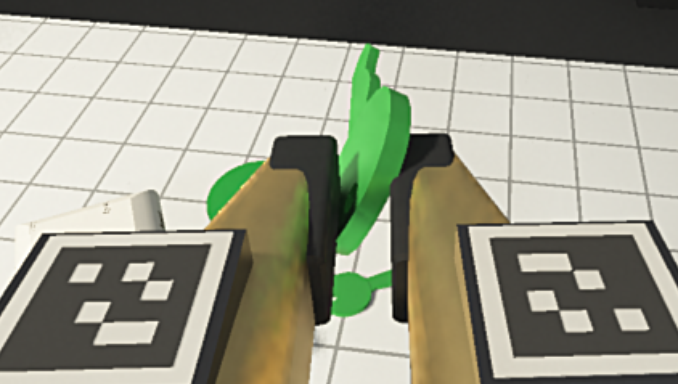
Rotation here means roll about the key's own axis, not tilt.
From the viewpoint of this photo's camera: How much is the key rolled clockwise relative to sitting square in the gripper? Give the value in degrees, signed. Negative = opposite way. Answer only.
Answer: 27.5

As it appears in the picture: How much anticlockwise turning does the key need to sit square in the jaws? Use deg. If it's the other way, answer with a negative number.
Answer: 27.5

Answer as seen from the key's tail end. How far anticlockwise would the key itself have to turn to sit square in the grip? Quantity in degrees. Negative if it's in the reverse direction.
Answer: 27.5

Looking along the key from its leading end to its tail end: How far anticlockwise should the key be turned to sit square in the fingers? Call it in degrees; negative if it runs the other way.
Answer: -27.5
